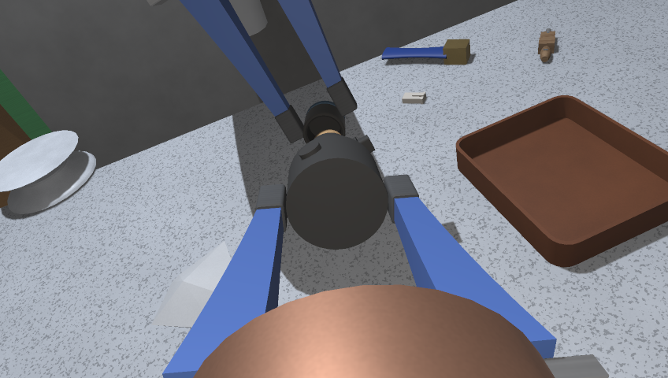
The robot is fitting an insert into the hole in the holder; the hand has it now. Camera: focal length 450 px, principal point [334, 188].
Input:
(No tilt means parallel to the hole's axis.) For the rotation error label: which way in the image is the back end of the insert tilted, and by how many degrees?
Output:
Right, 4°

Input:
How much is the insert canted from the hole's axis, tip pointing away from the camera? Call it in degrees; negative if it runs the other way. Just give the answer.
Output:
3

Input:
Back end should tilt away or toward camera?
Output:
away
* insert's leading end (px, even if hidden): [328, 144]
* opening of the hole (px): [324, 133]
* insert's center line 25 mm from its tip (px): [331, 162]
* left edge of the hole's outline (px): [306, 132]
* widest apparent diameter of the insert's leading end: 30 px
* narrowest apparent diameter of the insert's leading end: 28 px
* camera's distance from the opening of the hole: 24.1 cm
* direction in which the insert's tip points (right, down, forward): [-0.05, -0.42, 0.91]
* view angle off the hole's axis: 21°
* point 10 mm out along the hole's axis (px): [323, 140]
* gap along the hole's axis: 14.1 mm
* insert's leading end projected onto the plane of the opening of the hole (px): [329, 134]
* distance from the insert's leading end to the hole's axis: 2.9 mm
